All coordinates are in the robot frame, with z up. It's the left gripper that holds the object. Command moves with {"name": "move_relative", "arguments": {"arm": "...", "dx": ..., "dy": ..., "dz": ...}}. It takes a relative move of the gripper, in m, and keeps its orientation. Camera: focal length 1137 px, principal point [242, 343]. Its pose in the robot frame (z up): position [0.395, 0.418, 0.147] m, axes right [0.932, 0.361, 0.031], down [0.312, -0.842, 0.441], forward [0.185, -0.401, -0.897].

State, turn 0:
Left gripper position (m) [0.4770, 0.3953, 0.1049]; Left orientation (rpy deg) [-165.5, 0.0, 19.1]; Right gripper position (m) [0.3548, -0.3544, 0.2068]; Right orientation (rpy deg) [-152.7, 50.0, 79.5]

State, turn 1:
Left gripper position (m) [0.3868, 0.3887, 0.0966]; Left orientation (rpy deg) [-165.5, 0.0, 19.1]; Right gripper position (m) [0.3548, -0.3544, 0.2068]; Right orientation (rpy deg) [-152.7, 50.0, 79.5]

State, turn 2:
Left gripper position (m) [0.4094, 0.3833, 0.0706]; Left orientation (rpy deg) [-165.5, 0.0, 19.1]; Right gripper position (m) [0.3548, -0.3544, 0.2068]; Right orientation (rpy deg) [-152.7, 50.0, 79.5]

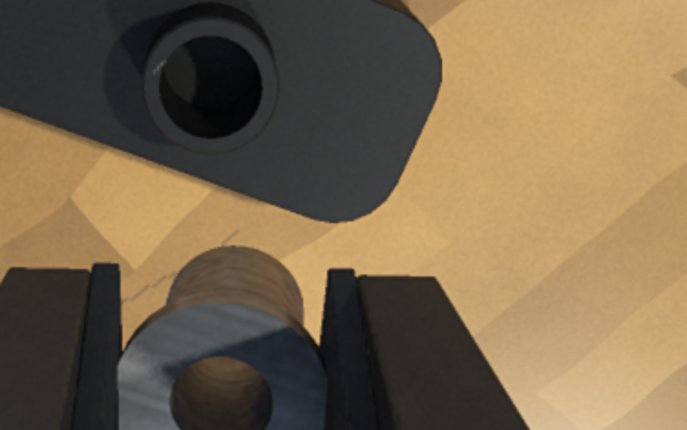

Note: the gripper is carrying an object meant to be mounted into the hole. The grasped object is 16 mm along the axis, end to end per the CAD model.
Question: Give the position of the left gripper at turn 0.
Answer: [0.4770, 0.3953, 0.1049]
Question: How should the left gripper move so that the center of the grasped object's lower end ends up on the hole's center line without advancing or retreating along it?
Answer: {"name": "move_relative", "arguments": {"arm": "left", "dx": -0.0015, "dy": -0.0004, "dz": 0.0000}}
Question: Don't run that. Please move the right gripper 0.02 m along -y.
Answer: {"name": "move_relative", "arguments": {"arm": "right", "dx": 0.0000, "dy": -0.0200, "dz": 0.0000}}
